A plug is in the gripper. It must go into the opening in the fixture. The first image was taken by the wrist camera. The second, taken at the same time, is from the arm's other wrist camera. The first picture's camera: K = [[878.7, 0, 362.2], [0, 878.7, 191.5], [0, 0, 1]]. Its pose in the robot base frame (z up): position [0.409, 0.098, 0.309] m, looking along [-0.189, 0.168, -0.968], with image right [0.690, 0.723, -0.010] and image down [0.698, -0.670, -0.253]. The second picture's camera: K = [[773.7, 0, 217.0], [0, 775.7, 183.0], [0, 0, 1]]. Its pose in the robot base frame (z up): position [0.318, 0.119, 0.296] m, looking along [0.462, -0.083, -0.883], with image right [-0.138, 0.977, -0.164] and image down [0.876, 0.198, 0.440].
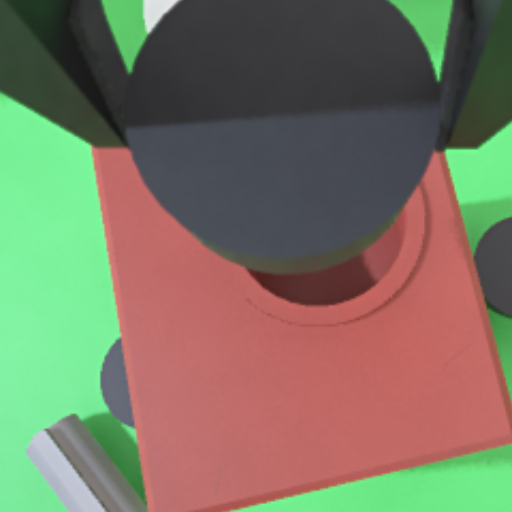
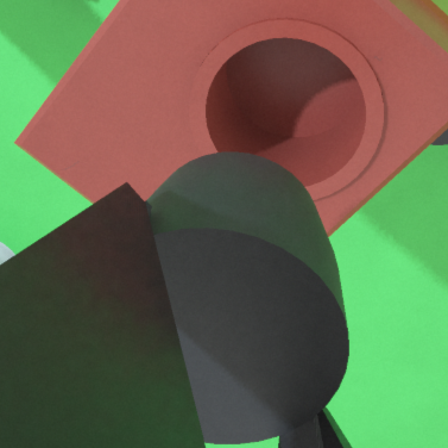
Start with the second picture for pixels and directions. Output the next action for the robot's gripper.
Swing the plug's tail end 3° left, pivoting on its leading end. Move the plug 3.4 mm right and 2.8 mm toward the camera. Then guide it straight in.
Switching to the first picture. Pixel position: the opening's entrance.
(318, 218)
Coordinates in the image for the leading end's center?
(294, 179)
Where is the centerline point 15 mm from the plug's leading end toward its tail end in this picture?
(289, 143)
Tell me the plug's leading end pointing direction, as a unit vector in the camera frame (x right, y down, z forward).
[-0.04, 0.27, 0.96]
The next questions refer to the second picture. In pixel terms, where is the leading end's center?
(234, 228)
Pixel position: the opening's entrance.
(284, 116)
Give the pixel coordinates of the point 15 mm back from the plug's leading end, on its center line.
(223, 284)
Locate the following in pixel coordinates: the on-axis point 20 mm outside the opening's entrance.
(274, 157)
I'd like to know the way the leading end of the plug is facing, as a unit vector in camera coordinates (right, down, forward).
[0.12, -0.46, 0.88]
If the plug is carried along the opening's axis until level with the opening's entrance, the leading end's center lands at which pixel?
(265, 124)
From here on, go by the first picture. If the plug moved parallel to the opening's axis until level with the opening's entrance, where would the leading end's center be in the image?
(314, 241)
